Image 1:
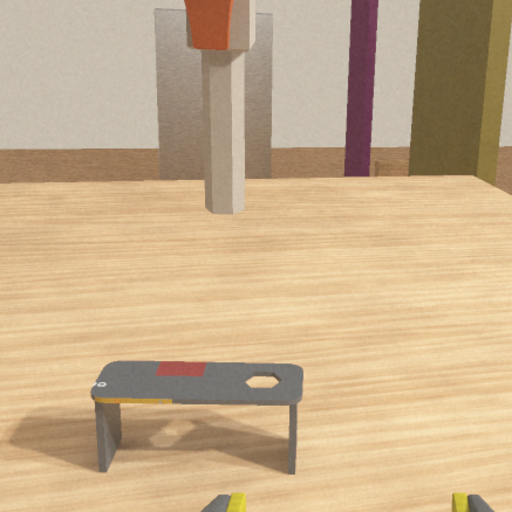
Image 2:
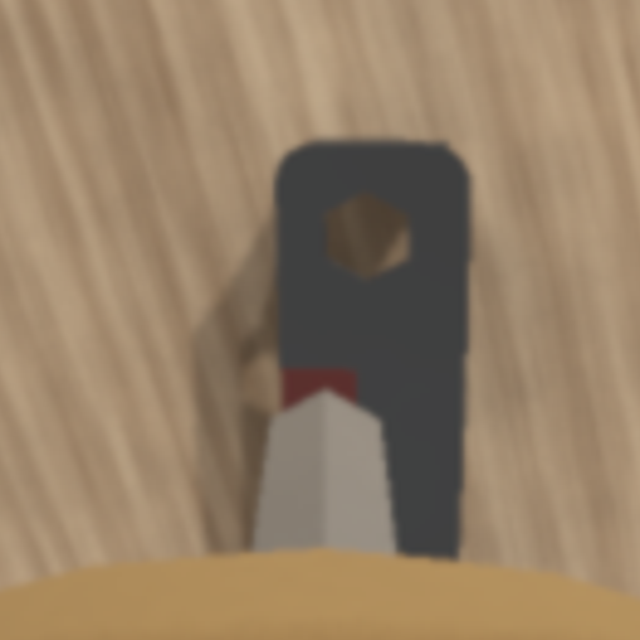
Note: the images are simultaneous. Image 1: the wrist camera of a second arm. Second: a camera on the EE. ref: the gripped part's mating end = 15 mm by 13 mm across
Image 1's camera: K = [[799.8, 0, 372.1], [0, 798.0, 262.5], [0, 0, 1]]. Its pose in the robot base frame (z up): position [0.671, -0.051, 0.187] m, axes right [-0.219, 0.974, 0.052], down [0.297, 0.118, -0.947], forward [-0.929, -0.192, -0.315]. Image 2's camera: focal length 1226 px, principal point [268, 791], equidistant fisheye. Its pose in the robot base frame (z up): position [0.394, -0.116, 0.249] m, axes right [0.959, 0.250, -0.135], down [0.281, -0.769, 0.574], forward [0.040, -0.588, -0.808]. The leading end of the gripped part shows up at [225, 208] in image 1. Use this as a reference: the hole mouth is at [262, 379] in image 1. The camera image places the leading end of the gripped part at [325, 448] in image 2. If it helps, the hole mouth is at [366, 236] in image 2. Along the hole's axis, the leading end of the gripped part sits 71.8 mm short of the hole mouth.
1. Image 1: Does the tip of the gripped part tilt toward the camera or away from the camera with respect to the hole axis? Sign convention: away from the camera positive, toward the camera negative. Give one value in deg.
5

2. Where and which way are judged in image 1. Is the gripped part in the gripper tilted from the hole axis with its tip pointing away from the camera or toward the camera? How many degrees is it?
away, 5 degrees
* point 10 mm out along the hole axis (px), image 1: [262, 357]
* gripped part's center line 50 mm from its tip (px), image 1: [223, 76]
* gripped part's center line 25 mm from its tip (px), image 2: [324, 526]
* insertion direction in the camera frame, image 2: [0.13, -0.57, 0.81]
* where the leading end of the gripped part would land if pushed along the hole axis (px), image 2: [363, 318]
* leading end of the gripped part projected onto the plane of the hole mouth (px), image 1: [226, 378]

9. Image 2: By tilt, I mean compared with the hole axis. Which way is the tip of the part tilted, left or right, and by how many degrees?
Left, 5 degrees

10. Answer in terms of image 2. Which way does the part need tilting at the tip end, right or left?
Right

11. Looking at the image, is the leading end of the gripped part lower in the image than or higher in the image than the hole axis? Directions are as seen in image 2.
lower
